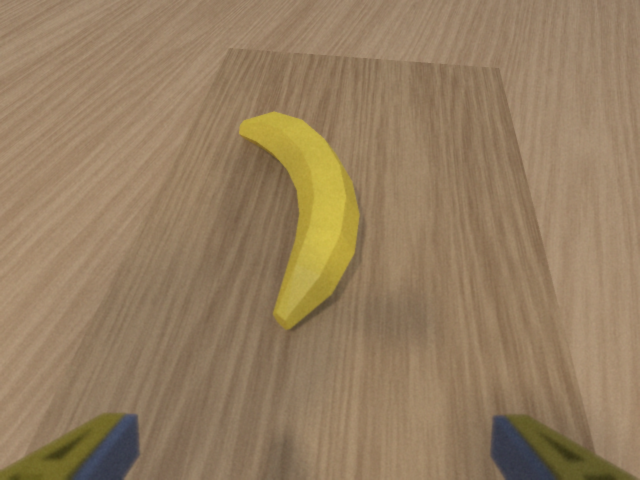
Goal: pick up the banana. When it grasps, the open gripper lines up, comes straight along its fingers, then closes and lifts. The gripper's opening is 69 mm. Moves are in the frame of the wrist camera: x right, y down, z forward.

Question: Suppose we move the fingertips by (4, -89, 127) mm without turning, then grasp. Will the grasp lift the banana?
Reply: No

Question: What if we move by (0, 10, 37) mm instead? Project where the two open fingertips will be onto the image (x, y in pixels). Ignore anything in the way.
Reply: (195, 408) and (438, 409)
